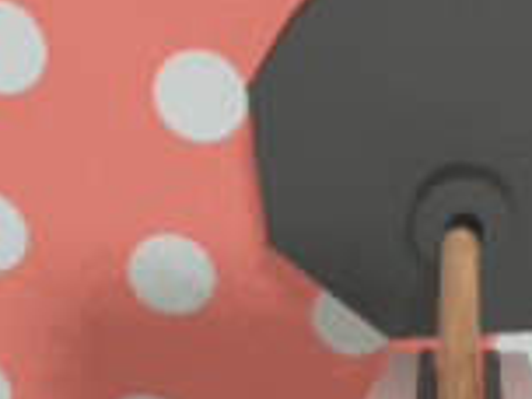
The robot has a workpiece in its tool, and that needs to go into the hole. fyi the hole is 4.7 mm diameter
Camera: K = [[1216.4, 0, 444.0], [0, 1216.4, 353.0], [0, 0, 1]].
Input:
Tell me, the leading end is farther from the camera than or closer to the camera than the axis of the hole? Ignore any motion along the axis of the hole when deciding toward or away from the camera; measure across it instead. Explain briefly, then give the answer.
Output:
Leading end at (459, 244), hole at (464, 230)
Gap along the axis ≈ 2.0 mm
Pushed straight in, it lands at (459, 238)
Its miss has a component of 8.0 px farther from the camera
Scale that way ≈ 7.5 px/mm
Offset = 8.0 / 7.5 = 1.1 mm
=> farther
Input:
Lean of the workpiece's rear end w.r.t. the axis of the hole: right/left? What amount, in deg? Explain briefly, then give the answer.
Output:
Leading end at (459, 244)
30 mm back along its center line: (458, 372)
If it were straight, that would be at (458, 358)
The difference has a component of 0.6 px right
At about 9.86 px/mm, that's 0.6 / 9.86 = 0.1 mm
Its rear end leans asin(0.1 / 30) = 0° that way
=> 0°
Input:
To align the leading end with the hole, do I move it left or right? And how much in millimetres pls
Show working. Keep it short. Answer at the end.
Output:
Leading end at (459, 244), hole at (464, 230)
Gap along the axis ≈ 2.0 mm
Pushed straight in, it lands at (459, 238)
Its miss has a component of 4.7 px left
Scale that way ≈ 8.05 px/mm
Offset = 4.7 / 8.05 = 0.6 mm
=> right, 0.6 mm
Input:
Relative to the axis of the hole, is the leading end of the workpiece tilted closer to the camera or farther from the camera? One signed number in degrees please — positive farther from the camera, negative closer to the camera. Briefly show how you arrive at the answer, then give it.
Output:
If it were straight, the workpiece would be seen about 22° from end-on
It's seen about 26° from end-on
Its rear end leans 26 - 22 = 4° farther from the camera, so its leading end points closer to the camera
=> -4
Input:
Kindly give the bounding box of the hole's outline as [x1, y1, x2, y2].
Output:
[445, 213, 483, 248]
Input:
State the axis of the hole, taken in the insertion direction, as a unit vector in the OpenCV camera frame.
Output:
[0.02, -0.46, 0.89]
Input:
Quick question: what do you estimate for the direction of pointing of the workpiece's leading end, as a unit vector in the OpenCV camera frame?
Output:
[0.01, -0.51, 0.86]
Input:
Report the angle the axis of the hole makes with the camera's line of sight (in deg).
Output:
22°
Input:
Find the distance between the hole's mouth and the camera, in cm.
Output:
15.2 cm
